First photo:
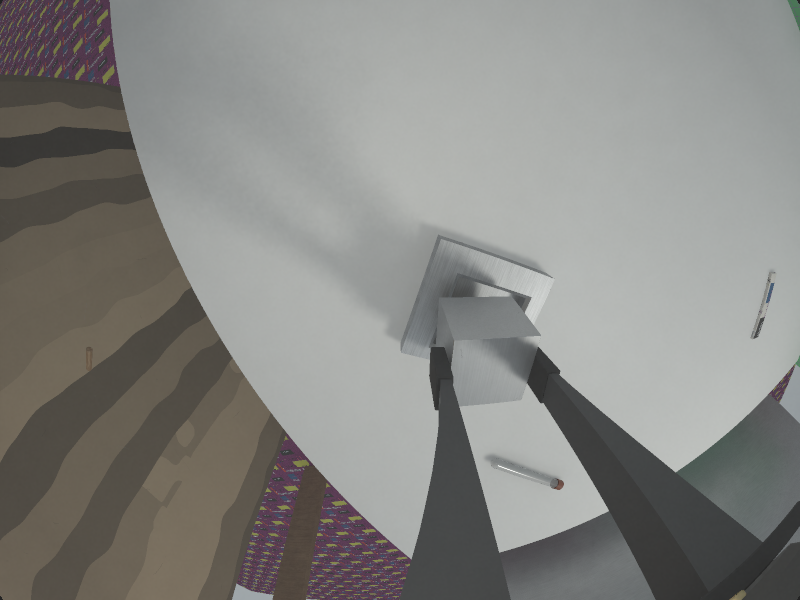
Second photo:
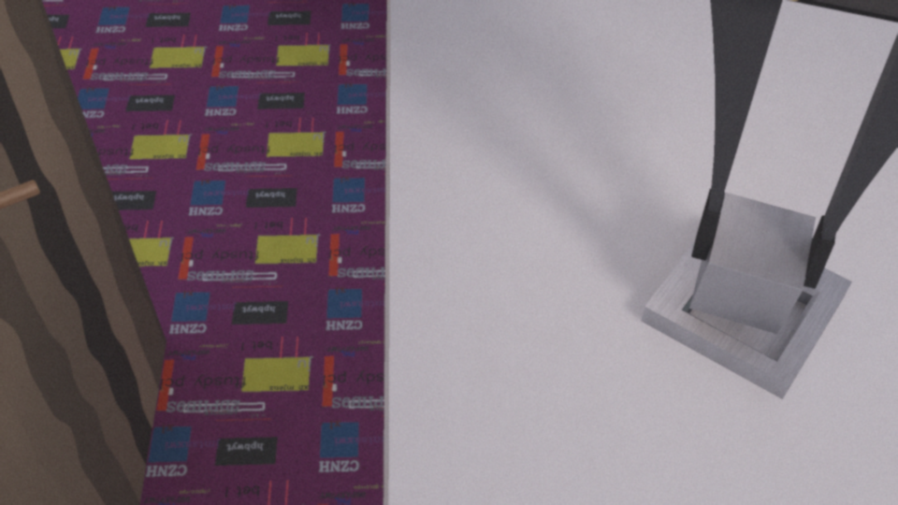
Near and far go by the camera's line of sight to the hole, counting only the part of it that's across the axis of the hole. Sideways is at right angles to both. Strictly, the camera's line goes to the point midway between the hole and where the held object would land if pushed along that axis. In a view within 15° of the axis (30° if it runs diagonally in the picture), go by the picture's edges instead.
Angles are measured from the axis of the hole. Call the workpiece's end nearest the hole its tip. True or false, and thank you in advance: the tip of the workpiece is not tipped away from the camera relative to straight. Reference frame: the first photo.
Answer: True
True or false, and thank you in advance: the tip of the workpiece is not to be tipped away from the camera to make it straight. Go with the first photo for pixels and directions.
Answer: False
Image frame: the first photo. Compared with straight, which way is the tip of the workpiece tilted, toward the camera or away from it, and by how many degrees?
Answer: Toward the camera, 5.4°
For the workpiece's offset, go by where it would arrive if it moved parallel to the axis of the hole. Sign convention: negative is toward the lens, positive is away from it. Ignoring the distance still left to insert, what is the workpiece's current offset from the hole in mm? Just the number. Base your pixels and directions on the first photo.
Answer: -3.3
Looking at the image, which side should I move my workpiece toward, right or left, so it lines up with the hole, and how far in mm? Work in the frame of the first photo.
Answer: Right, 5.3 mm
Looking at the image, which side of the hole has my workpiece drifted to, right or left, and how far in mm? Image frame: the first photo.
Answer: Left, 5.3 mm
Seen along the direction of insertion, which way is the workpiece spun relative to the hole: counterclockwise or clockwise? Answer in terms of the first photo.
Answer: It's spun counterclockwise.
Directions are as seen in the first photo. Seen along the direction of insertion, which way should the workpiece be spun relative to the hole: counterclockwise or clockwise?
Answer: It should be spun clockwise.
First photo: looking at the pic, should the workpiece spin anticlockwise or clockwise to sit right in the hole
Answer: clockwise
